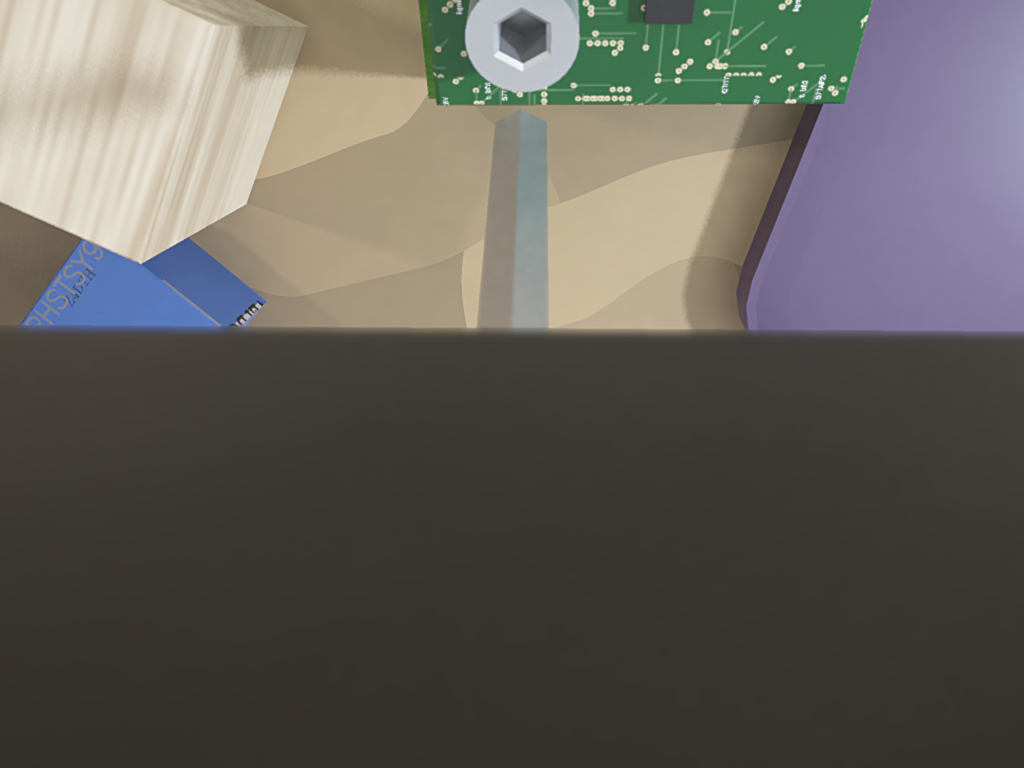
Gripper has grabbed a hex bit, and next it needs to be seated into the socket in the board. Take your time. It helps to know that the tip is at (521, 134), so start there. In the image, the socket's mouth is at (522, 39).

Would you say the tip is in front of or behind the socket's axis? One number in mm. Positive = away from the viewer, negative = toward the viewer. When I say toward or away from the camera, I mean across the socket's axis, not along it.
-0.1

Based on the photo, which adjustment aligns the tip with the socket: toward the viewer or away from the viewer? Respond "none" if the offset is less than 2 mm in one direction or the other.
none

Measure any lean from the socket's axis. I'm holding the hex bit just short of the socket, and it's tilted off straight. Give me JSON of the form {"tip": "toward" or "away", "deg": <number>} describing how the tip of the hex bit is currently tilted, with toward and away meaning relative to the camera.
{"tip": "away", "deg": 7}

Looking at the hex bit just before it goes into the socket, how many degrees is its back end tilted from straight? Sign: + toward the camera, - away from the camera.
+7°

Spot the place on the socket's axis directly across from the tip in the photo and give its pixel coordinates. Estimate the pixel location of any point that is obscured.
(516, 135)

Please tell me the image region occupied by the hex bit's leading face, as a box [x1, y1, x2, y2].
[499, 112, 543, 156]

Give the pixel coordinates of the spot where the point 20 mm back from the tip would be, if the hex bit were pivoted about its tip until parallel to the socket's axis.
(516, 221)

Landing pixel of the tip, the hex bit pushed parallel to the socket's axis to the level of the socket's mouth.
(526, 39)

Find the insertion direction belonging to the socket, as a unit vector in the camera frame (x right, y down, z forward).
[0.04, -0.74, 0.67]

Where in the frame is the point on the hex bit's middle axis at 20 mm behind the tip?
(518, 204)
